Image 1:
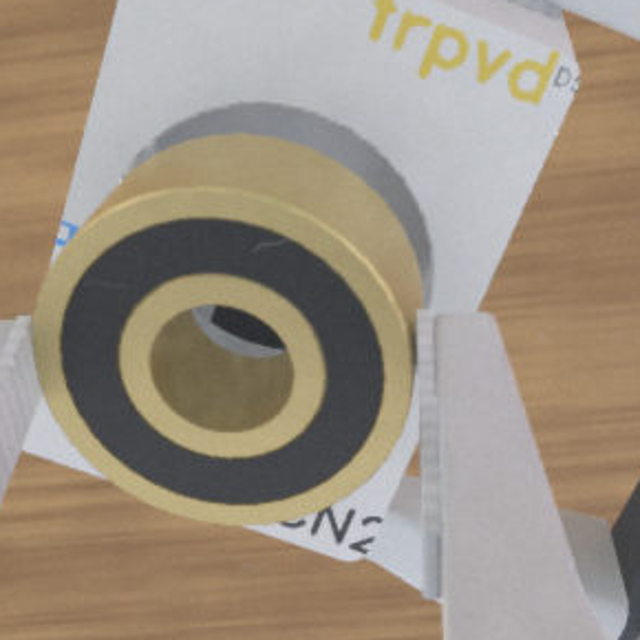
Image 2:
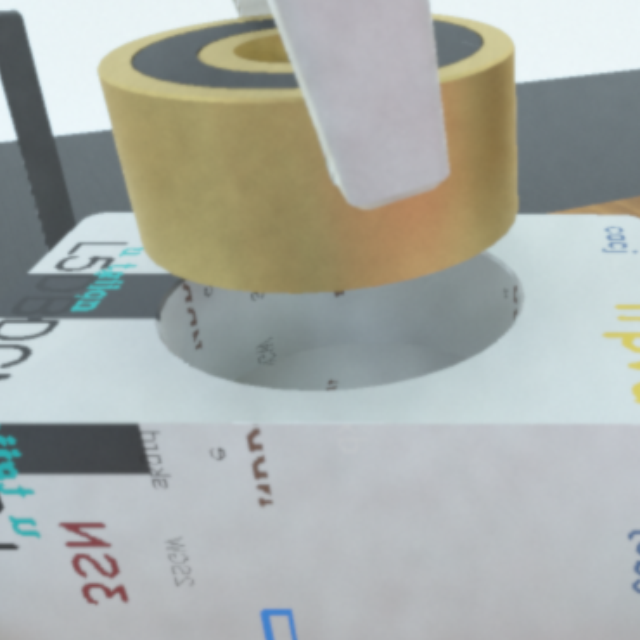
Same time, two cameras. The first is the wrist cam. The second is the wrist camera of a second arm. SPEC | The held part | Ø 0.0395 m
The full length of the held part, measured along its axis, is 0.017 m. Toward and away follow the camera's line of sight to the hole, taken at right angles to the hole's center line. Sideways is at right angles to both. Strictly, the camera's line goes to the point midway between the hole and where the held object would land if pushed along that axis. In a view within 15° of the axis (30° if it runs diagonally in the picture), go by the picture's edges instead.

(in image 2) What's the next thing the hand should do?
It's lined up and straight, so guide it straight in.
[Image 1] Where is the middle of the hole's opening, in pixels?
(268, 266)
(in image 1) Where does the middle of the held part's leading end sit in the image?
(253, 299)
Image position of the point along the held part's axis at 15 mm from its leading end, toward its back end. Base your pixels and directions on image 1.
(225, 361)
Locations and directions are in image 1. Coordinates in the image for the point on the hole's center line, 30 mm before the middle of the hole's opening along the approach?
(217, 380)
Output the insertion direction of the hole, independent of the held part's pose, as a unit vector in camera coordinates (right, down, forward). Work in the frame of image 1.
[0.05, -0.45, 0.89]
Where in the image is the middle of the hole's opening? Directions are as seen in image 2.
(344, 295)
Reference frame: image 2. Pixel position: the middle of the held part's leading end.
(334, 213)
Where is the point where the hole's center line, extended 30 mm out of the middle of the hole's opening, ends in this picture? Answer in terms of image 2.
(314, 10)
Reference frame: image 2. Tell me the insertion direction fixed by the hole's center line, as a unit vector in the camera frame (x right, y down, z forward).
[-0.01, 0.83, 0.55]
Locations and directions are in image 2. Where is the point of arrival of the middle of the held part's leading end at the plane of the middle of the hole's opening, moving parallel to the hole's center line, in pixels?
(343, 295)
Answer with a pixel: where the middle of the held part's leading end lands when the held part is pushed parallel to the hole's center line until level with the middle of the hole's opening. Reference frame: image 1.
(267, 267)
